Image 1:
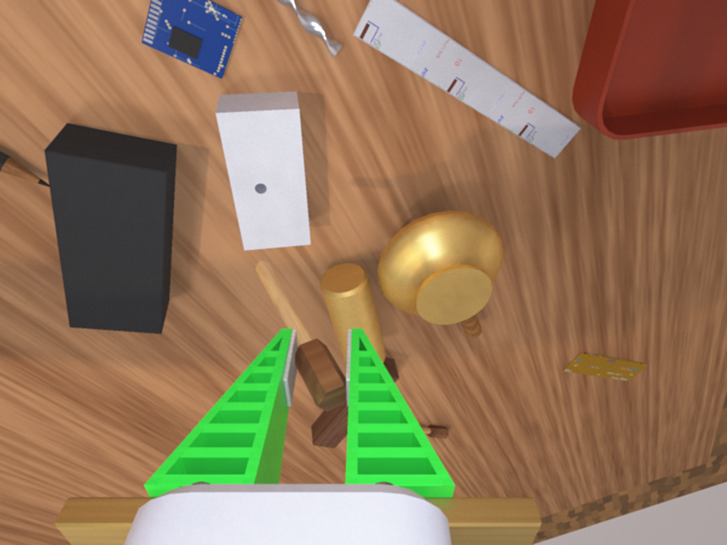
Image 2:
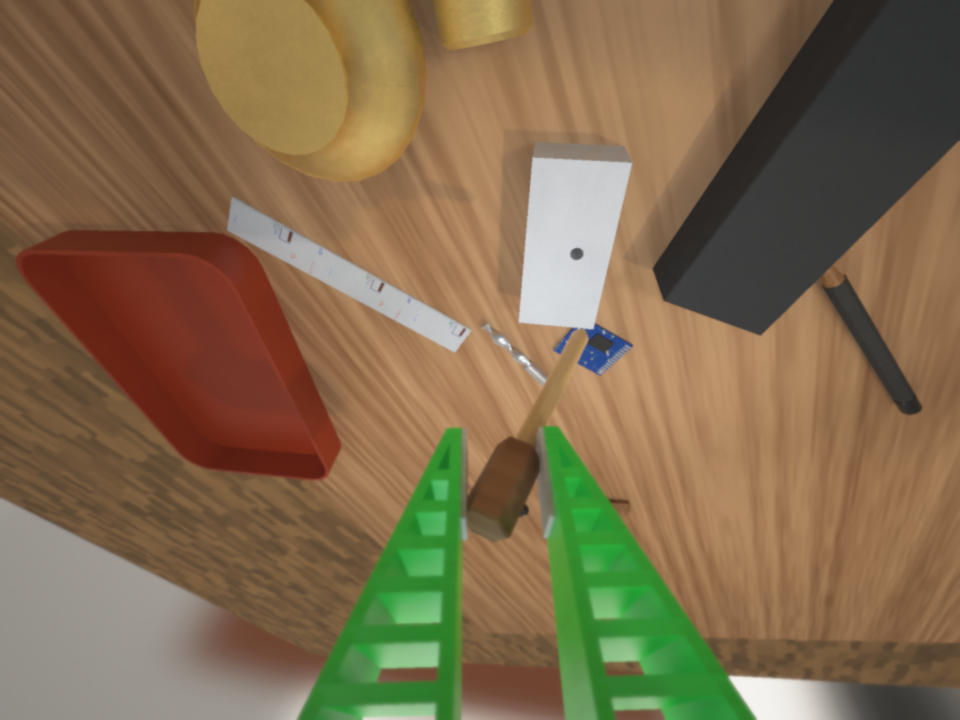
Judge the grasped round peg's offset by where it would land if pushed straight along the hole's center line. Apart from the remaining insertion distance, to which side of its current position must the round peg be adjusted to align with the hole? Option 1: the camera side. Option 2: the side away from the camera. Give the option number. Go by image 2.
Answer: 2

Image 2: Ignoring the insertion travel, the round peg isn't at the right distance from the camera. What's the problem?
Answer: It's too close to the camera.

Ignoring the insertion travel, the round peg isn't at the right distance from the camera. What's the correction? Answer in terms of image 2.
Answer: Move it farther from the camera.

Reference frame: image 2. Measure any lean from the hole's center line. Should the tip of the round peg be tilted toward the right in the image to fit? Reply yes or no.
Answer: no

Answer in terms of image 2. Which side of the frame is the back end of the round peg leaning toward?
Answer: Left
